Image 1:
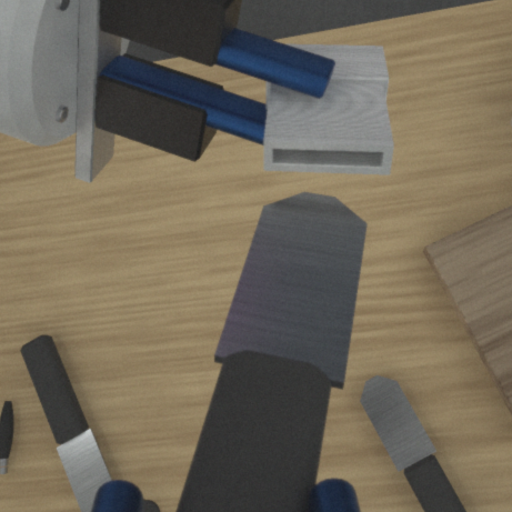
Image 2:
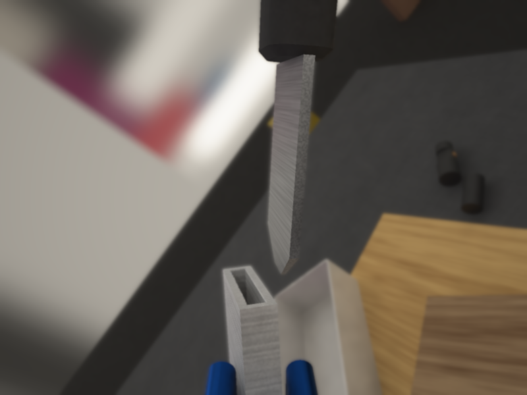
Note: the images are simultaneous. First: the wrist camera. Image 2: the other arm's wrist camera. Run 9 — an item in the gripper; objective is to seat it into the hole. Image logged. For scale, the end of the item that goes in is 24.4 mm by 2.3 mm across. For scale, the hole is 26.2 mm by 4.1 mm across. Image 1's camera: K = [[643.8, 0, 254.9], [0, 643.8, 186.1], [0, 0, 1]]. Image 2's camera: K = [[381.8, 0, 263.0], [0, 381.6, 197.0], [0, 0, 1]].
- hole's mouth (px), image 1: (327, 158)
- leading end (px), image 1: (319, 196)
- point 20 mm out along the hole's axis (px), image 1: (328, 210)
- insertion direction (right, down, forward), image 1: [0.08, -0.59, 0.80]
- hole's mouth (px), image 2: (246, 284)
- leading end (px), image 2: (279, 268)
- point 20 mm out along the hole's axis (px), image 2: (241, 206)
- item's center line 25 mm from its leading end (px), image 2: (285, 172)
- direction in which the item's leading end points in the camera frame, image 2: [-0.05, 0.97, 0.25]
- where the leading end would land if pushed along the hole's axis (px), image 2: (280, 281)
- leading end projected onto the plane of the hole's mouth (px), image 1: (319, 187)
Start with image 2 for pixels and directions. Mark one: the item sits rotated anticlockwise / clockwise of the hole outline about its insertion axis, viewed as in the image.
clockwise
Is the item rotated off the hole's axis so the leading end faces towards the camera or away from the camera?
away
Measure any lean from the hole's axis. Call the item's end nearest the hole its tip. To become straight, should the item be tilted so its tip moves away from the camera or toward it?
It should be tilted so its tip moves toward the camera.
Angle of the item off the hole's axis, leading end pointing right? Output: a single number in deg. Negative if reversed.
-6
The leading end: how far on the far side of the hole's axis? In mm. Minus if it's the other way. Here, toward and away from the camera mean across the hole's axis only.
0.3
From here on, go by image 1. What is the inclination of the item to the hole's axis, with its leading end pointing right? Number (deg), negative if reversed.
9
